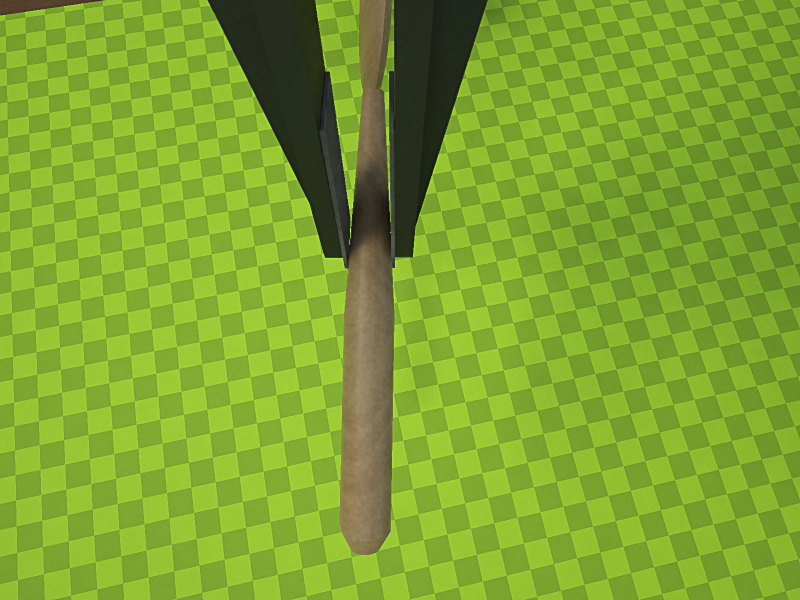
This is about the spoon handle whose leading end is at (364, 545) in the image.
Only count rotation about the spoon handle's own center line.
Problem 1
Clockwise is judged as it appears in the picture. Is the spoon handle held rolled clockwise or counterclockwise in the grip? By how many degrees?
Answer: 12° counterclockwise
